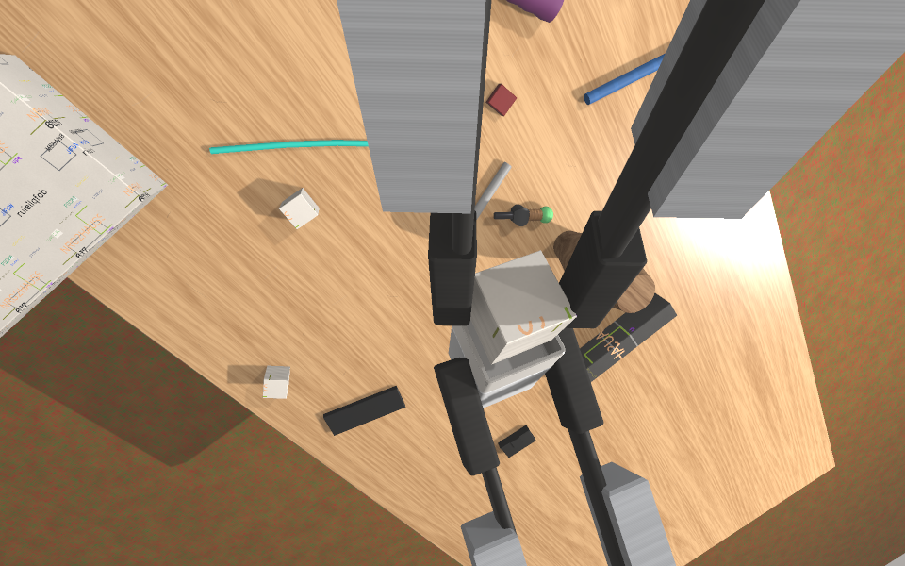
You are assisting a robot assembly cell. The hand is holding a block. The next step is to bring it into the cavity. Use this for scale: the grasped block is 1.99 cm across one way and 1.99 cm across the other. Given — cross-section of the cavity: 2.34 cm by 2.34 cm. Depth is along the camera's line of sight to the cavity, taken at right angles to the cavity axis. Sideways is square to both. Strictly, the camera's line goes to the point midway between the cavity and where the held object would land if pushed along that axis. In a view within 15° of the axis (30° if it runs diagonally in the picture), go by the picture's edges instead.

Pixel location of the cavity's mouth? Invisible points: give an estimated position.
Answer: (509, 327)

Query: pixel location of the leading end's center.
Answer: (507, 321)

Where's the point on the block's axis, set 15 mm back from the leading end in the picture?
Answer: (518, 304)

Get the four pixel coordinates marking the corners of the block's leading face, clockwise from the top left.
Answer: (463, 303), (521, 282), (551, 340), (491, 365)

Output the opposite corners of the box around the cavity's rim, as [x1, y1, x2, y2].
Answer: [458, 282, 561, 378]

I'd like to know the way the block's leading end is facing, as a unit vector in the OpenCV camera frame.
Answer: [-0.10, 0.40, 0.91]

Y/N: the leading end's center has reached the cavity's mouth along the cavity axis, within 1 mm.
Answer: yes

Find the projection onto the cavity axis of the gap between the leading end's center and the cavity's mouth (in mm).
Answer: 1

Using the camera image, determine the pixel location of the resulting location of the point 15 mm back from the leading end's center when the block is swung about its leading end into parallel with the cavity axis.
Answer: (516, 301)

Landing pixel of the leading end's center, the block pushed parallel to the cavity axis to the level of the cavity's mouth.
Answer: (506, 323)

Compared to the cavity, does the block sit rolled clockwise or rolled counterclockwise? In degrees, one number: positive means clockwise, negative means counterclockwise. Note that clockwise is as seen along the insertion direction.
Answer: -1.0

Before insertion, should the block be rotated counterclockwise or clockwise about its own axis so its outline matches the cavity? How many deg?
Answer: 1.0° clockwise

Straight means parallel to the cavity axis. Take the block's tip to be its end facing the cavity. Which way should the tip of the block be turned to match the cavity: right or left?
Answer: Right

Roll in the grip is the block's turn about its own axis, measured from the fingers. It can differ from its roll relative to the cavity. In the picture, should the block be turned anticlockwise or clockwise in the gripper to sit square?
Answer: clockwise

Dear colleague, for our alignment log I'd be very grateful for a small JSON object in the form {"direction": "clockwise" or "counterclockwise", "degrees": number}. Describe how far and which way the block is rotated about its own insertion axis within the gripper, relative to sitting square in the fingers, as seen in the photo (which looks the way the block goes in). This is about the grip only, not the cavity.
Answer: {"direction": "counterclockwise", "degrees": 23.9}

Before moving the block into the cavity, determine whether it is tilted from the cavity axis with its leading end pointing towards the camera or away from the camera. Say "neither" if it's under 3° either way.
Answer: neither

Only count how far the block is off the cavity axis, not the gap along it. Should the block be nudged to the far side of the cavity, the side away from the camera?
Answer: No

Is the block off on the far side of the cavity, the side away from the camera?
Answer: Yes
